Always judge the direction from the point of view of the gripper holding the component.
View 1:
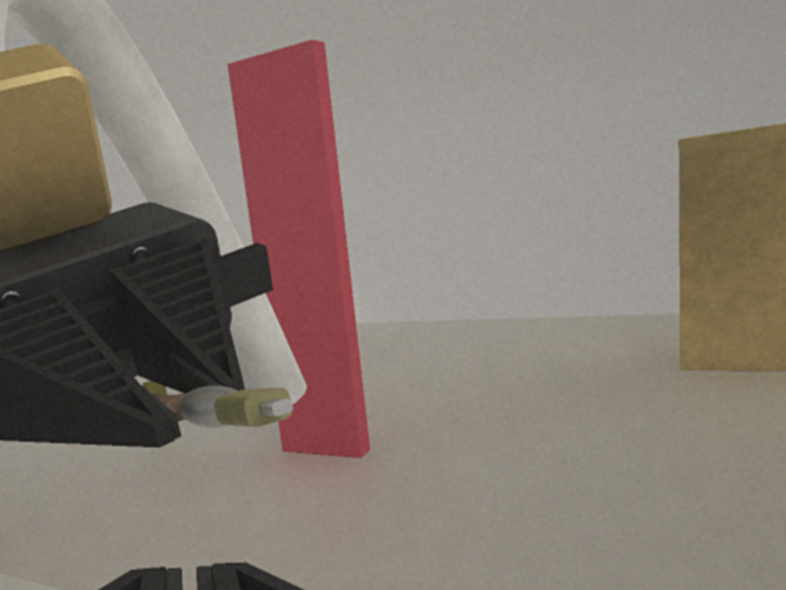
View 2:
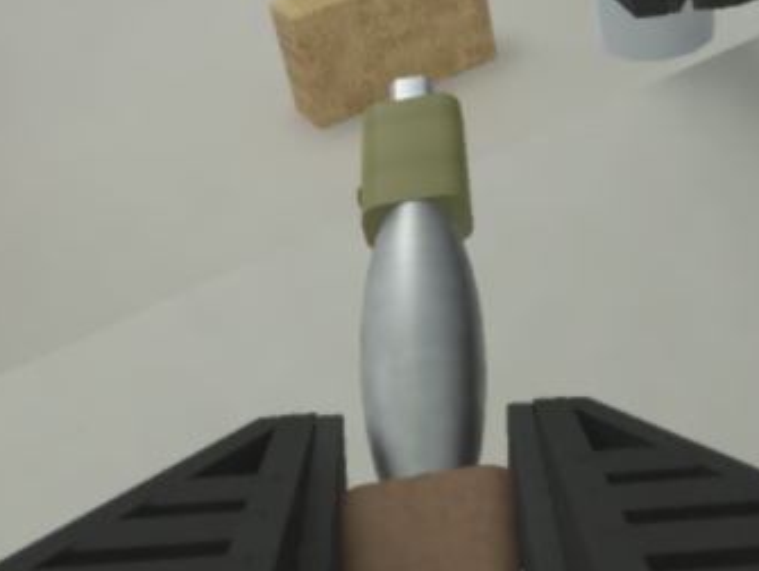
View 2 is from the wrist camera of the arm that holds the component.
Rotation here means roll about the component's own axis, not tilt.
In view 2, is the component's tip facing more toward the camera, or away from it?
Away

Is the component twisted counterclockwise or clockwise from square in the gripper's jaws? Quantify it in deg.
Counterclockwise, 9°

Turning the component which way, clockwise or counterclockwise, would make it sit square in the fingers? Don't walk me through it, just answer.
Clockwise
